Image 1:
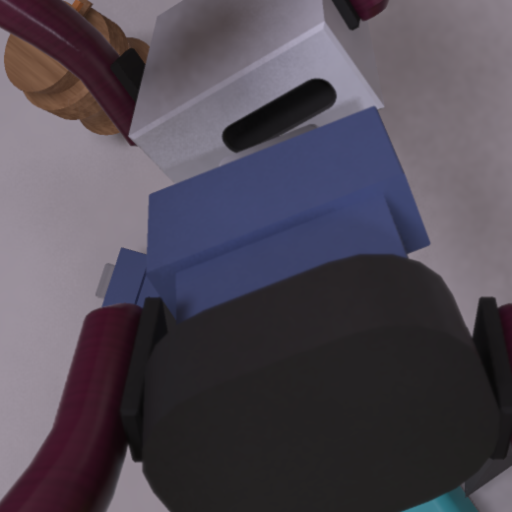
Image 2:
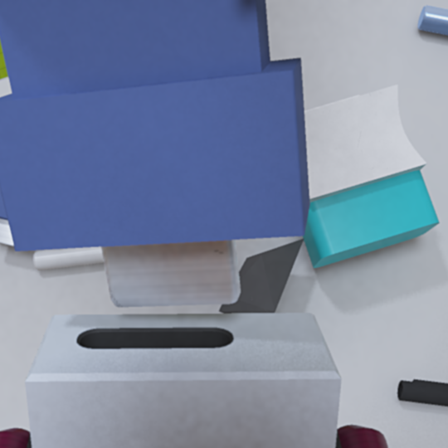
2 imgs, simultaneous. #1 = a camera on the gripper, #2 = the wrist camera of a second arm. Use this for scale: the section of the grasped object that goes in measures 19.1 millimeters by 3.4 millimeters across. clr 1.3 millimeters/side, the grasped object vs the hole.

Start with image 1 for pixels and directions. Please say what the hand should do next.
Swing the grasped object's back end 6 degrees to the left and 4 degrees away from the viewer, pivoting on its tip. Turn it 13 degrees anticlockwise, as seen from its back end. Shift the grasped object 1 mm to the right and 3 mm toward the viewer. Then slide it straight in.

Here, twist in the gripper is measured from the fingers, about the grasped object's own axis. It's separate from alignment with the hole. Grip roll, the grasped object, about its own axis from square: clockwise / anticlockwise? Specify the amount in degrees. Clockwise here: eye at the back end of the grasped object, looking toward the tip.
20 degrees anticlockwise
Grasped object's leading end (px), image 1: (270, 148)
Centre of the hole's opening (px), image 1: (278, 117)
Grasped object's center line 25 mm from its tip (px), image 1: (287, 234)
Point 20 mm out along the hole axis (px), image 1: (279, 186)
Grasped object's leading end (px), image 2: (175, 301)
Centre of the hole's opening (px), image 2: (155, 337)
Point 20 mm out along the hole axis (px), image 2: (151, 203)
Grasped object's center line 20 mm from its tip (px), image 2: (155, 164)
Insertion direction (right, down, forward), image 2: [0.00, 0.92, 0.39]
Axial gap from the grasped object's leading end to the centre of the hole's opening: 5 mm
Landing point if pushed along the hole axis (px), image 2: (175, 332)
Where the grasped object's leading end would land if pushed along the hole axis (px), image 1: (270, 132)

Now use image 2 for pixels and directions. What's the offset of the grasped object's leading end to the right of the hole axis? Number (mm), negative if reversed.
3

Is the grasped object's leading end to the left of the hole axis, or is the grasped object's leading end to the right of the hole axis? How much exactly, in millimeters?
3 mm right

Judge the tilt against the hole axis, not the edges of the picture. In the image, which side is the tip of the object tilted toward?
Right

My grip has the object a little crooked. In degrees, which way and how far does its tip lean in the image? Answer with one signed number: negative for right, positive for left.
-7°
